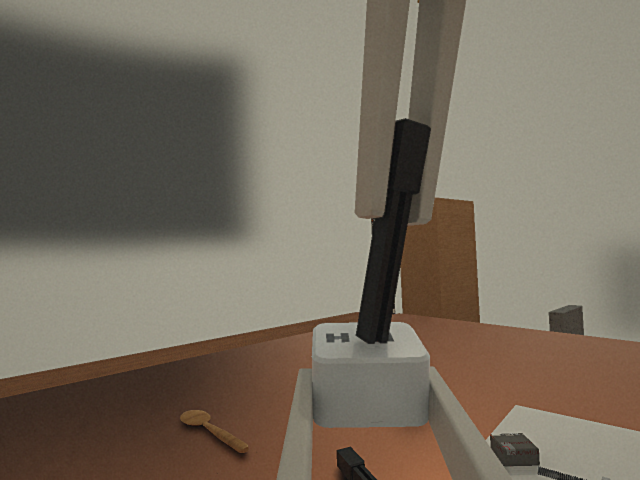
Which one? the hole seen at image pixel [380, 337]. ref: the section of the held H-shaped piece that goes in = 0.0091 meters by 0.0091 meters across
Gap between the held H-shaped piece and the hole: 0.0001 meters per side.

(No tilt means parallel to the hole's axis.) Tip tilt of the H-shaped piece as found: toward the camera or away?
As found, the tip is tilted 6.3° toward the camera.
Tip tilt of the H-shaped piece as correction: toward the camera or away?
As correction, the tip should be tilted 6.3° away from the camera.
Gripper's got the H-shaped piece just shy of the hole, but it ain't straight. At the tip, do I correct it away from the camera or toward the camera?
Away
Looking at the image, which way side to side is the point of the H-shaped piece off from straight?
Left
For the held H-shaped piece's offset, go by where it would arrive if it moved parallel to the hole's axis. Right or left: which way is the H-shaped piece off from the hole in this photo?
It's off to the left.
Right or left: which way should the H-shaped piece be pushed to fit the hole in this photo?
It should be pushed to the right.
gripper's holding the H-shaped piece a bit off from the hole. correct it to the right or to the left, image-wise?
to the right
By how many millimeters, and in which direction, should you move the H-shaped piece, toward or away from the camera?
5.4 mm away from the camera
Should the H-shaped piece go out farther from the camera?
Yes
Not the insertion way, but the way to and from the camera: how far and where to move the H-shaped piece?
5.4 mm farther from the camera
